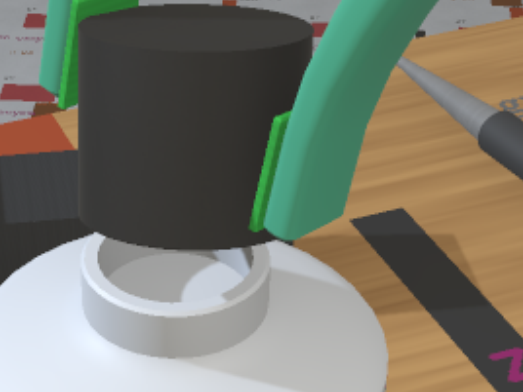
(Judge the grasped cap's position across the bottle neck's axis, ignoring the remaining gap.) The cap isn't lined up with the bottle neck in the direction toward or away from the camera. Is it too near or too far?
Too near
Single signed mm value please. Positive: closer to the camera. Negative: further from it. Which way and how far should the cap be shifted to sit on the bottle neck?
-6
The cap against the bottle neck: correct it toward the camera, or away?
away
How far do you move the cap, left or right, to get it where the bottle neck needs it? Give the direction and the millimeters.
2 mm left
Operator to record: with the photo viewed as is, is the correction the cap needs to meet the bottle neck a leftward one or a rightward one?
Leftward
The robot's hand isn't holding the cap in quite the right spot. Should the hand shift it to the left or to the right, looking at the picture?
It should shift it to the left.
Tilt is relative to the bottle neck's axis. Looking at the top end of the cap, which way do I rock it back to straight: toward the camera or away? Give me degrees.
Toward the camera, 16°
